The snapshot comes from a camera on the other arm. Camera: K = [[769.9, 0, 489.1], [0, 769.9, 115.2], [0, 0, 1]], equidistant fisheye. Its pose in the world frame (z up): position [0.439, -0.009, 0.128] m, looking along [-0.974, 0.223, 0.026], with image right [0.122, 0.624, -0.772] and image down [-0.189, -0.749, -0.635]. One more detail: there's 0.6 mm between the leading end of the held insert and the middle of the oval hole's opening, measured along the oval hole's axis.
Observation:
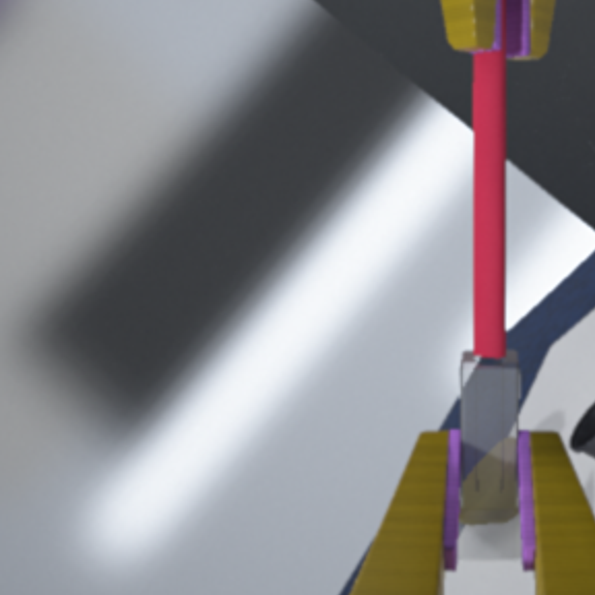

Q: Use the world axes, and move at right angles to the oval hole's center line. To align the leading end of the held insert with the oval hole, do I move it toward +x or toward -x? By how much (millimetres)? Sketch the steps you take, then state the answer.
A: Move to the right ≈ 0.0 mm, along [0.12, 0.62, -0.77]
Move further from the camera ≈ 0.0 mm, along [-0.98, 0.17, -0.02]
x: 0.0 × 0.12 + 0.0 × -0.98 = 0.0 mm
=> 0.0 mm
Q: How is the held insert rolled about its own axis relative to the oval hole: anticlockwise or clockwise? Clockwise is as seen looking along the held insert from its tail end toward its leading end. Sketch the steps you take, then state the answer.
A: Across its leading end, its midline runs from x=478, y=356 to x=499, y=355
Matched to the oval hole, that would run from x=476, y=356 to x=502, y=356
So it's rolled about 35° anticlockwise
=> Anticlockwise
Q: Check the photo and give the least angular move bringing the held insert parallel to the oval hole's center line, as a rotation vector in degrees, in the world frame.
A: [1, 5, -6]
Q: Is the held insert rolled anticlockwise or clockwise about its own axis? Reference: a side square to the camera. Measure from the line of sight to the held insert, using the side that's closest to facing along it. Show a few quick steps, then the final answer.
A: Across its leading end, its midline runs from x=478, y=356 to x=499, y=355
Square to the camera, that would run from x=476, y=356 to x=502, y=356
So it's rolled about 35° anticlockwise
=> Anticlockwise
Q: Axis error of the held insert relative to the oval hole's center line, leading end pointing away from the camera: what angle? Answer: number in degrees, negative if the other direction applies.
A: -8
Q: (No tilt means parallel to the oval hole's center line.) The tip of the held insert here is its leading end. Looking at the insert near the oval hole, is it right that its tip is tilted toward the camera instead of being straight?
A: Yes
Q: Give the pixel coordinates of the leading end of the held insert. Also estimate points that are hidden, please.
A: x=489, y=356
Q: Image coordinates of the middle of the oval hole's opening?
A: x=489, y=359
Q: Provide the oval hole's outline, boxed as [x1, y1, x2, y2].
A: [475, 354, 503, 365]
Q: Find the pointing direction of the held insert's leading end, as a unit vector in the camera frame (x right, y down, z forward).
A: [0.00, 0.98, -0.21]
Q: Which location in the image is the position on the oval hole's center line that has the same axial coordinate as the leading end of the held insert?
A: x=489, y=356
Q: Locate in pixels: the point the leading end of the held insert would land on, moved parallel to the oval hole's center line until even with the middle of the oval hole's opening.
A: x=489, y=359
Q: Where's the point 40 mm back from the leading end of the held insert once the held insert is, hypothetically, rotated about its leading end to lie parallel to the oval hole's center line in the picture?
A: x=489, y=99
